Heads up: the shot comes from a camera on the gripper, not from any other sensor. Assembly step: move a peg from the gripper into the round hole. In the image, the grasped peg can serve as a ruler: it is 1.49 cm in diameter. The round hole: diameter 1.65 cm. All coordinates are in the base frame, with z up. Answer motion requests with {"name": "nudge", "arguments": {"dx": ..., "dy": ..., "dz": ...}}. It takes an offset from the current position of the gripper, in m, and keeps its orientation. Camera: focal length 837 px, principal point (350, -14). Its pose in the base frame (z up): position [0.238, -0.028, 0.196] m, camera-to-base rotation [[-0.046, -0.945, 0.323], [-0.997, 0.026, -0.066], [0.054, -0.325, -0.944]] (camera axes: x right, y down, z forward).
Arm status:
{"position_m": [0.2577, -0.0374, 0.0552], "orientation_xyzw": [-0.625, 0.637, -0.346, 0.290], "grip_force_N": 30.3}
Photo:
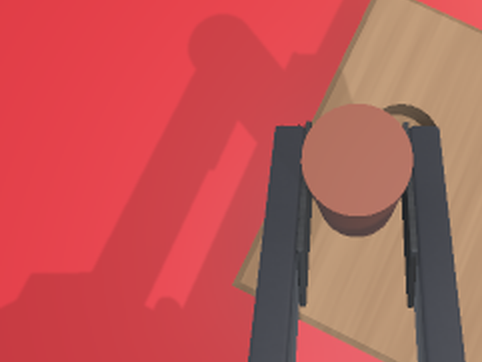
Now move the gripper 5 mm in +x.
{"name": "nudge", "arguments": {"dx": 0.0050, "dy": 0.0000, "dz": 0.0000}}

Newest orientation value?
[-0.625, 0.637, -0.346, 0.290]
